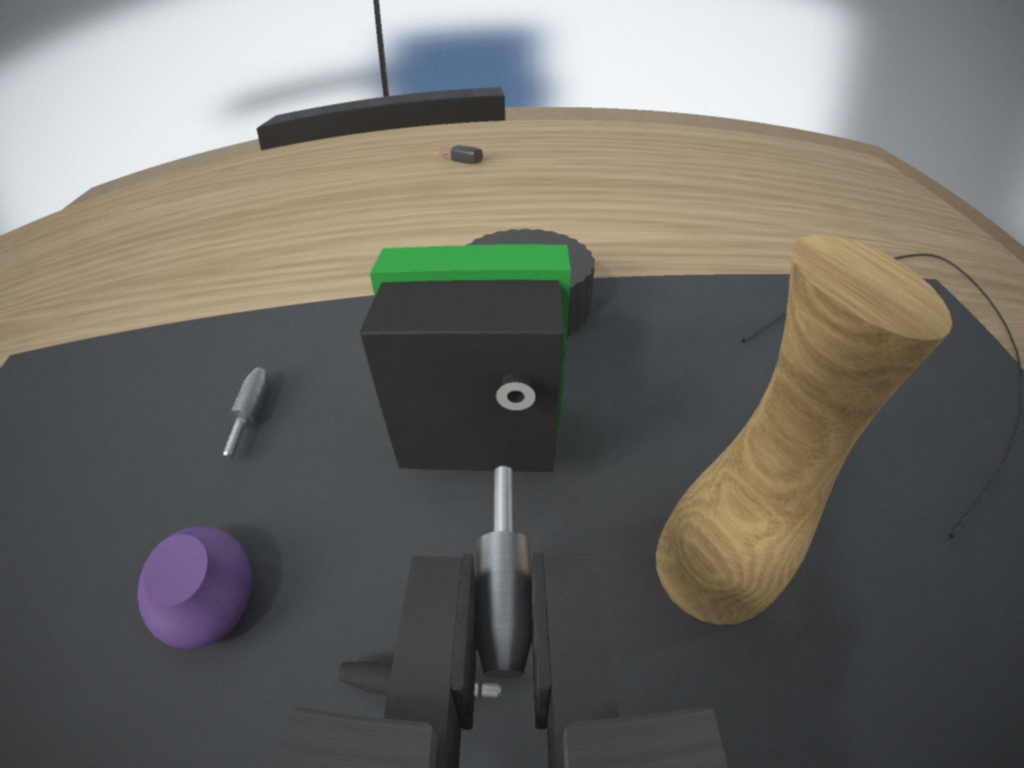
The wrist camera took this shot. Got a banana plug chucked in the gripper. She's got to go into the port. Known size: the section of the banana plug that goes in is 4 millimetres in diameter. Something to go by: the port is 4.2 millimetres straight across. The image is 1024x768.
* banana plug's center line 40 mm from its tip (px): [503, 654]
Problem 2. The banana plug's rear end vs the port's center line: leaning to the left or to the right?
right
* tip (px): [503, 470]
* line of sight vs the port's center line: 45°
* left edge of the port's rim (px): [506, 396]
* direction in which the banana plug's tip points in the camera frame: [0.00, -0.68, 0.74]
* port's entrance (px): [515, 396]
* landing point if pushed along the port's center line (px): [506, 406]
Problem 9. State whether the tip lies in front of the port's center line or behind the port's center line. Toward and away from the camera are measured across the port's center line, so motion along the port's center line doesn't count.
behind
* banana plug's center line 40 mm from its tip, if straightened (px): [492, 655]
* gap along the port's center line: 19 mm
